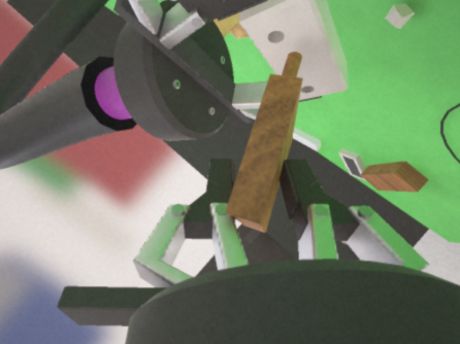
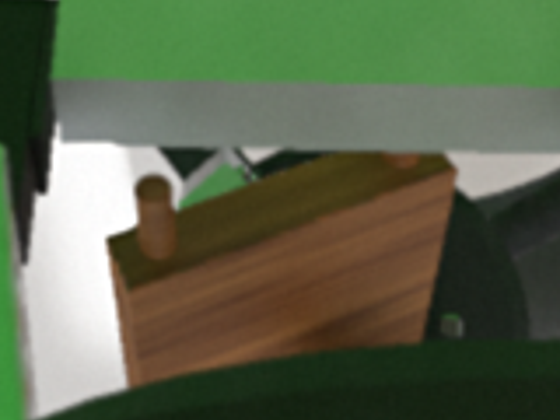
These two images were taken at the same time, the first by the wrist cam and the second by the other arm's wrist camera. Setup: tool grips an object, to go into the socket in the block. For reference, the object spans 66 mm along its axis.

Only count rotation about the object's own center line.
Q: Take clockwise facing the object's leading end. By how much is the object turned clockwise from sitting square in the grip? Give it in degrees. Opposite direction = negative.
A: +14
